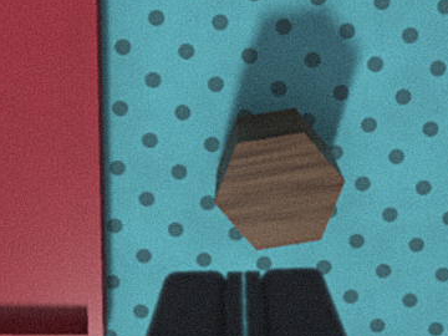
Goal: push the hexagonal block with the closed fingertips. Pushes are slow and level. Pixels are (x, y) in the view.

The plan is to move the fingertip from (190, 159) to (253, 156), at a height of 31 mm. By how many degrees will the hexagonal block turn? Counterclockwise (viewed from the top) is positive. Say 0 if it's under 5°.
-20
